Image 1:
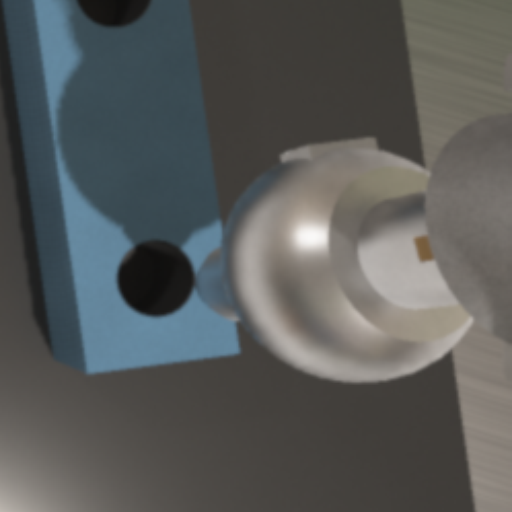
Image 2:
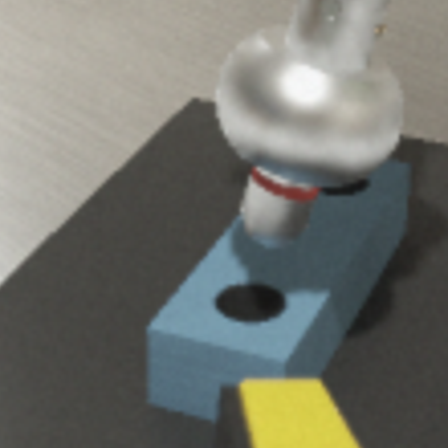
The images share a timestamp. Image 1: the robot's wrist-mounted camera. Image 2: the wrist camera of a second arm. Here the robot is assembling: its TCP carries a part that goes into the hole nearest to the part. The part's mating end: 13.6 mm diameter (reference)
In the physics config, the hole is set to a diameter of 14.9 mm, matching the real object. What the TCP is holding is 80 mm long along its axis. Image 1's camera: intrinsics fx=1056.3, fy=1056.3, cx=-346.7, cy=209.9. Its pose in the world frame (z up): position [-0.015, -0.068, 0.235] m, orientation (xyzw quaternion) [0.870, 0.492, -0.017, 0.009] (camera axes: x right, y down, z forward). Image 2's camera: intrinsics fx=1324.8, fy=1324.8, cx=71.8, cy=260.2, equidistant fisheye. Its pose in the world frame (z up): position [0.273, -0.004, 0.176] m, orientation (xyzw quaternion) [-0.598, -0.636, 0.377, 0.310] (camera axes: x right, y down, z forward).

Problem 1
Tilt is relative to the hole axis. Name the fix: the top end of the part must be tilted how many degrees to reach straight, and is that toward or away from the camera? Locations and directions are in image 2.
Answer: 4 degrees toward the camera
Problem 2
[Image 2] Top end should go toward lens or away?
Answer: toward
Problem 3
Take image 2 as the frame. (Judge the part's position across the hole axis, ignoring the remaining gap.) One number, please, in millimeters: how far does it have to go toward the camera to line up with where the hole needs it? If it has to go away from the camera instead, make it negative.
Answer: -1.9 mm
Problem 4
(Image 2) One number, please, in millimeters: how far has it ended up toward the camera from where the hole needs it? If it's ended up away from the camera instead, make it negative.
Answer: +1.9 mm
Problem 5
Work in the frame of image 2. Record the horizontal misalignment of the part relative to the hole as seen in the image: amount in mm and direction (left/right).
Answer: 3.2 mm right
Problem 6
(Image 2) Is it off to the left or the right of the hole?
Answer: right
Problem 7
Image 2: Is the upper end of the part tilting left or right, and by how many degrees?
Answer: Right, 15 degrees
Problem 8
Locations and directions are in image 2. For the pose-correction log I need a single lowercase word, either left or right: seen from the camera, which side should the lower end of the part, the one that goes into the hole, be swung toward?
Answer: right
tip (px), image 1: (218, 285)
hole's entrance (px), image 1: (155, 278)
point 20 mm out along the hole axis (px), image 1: (204, 285)
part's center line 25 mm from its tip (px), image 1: (326, 267)
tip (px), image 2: (267, 235)
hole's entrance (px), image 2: (250, 302)
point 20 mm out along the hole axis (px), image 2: (252, 218)
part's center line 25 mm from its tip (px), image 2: (304, 123)
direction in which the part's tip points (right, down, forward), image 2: [-0.22, 0.85, 0.48]
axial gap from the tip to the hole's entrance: 17.3 mm
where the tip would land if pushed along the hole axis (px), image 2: (265, 307)
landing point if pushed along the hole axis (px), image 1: (174, 279)
